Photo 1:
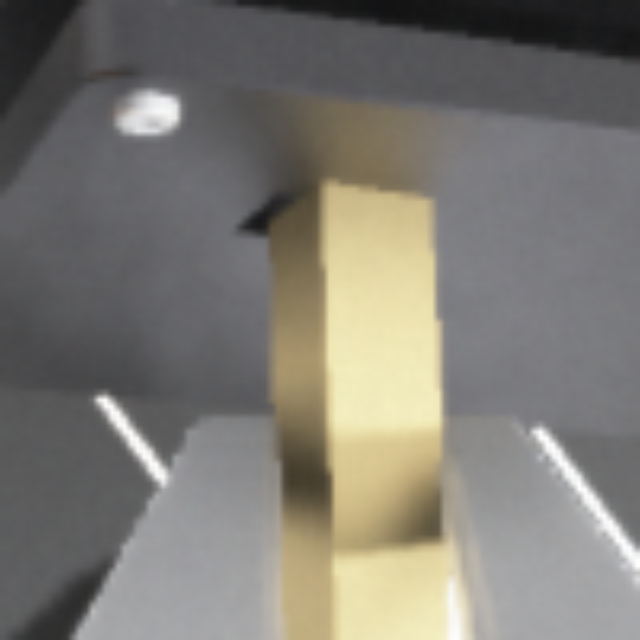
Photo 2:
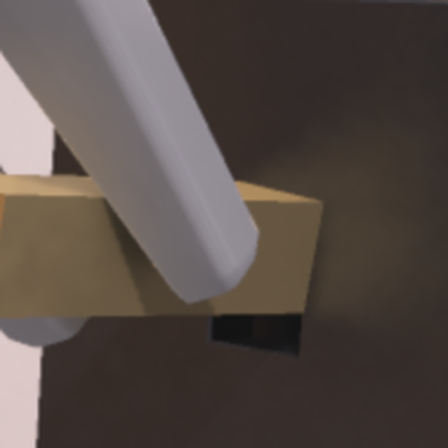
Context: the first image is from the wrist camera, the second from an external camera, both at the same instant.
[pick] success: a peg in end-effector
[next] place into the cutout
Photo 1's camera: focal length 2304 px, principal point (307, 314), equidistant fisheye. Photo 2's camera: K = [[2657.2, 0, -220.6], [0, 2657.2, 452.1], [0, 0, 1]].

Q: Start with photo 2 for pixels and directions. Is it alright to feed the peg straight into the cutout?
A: No. Tilt the peg's back end 2° down in the image, pivoting on its leading end. Roll it 6° counterclockwise, as seen from its back end. Move the peg 3.7 mm down in the image and 2.0 mm away from the camera. Then push it straight in.

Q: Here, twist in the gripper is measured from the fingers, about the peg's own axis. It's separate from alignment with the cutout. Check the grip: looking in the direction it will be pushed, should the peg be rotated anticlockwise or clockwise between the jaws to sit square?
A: It should be rotated anticlockwise between the jaws.
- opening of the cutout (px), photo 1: (313, 220)
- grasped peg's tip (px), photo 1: (349, 210)
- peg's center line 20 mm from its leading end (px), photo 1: (358, 460)
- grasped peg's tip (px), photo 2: (270, 246)
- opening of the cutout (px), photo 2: (256, 291)
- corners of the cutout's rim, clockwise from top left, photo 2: (216, 229), (305, 240), (297, 355), (208, 340)
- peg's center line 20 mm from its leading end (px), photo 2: (108, 245)
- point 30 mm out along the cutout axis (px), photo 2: (6, 309)
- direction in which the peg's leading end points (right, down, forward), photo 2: [0.76, -0.05, 0.65]
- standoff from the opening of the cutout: 0.4 mm
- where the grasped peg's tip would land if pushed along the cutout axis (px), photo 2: (273, 246)
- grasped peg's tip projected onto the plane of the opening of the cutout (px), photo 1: (349, 206)
